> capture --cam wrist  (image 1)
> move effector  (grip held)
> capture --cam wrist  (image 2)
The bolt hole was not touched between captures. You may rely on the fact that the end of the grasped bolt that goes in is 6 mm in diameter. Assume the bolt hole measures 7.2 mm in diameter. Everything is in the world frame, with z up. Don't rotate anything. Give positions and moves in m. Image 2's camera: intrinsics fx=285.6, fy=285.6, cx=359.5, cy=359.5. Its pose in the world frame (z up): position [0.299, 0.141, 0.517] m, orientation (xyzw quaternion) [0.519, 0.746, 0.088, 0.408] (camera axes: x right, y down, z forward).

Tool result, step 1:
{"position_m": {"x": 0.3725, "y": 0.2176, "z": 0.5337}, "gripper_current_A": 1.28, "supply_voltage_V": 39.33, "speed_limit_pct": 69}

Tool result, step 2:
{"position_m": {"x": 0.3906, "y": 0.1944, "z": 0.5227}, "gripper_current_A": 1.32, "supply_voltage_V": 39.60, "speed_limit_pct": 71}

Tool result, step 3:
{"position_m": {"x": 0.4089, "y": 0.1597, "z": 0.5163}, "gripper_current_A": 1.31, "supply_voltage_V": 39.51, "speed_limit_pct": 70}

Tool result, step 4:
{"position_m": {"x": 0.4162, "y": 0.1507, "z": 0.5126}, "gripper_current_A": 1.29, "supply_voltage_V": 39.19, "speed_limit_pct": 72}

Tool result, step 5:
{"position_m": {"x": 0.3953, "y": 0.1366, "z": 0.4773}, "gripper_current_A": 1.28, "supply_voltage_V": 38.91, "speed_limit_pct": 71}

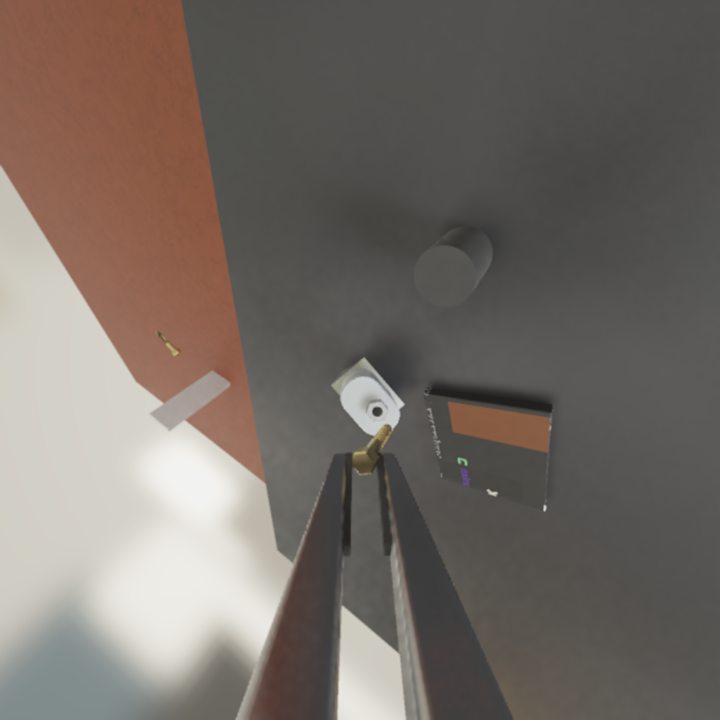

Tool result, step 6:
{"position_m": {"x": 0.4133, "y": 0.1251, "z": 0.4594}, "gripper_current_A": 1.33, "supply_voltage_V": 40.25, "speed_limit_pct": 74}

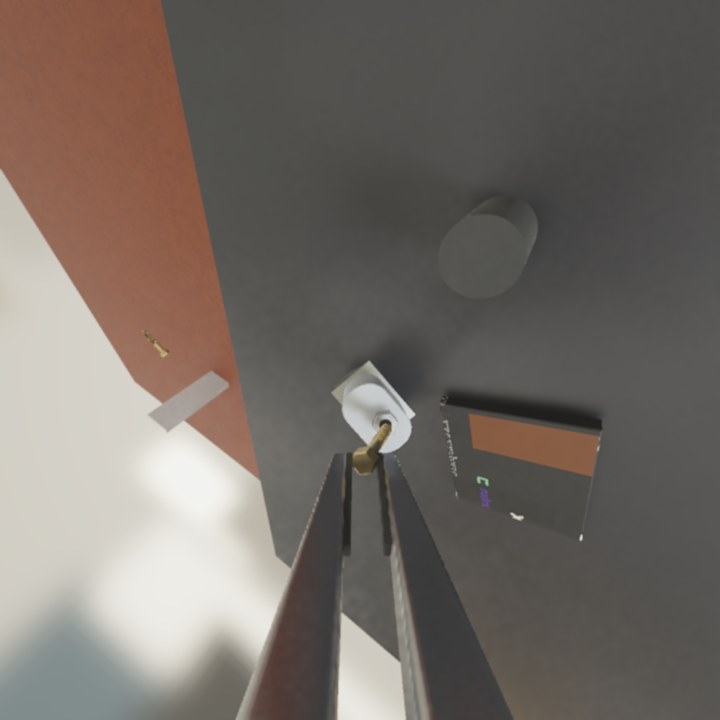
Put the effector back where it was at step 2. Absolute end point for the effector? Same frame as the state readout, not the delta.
{"x": 0.3906, "y": 0.1944, "z": 0.5227}
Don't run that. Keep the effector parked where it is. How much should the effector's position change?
{"x": 0.0000, "y": 0.0000, "z": 0.0000}
